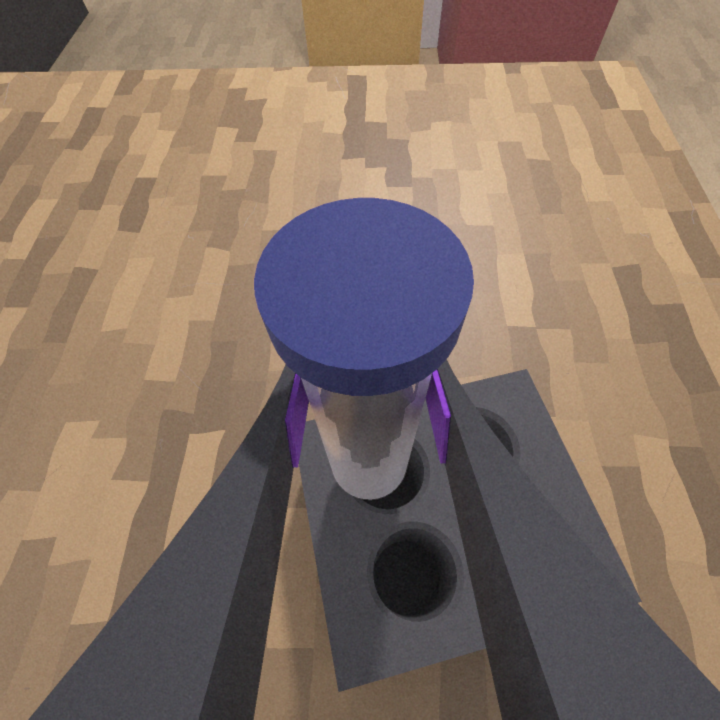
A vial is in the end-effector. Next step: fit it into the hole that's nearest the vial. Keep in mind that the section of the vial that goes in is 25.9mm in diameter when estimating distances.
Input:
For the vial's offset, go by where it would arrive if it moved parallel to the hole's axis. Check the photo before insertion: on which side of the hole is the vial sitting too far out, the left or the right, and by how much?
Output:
The left, 6.5 mm
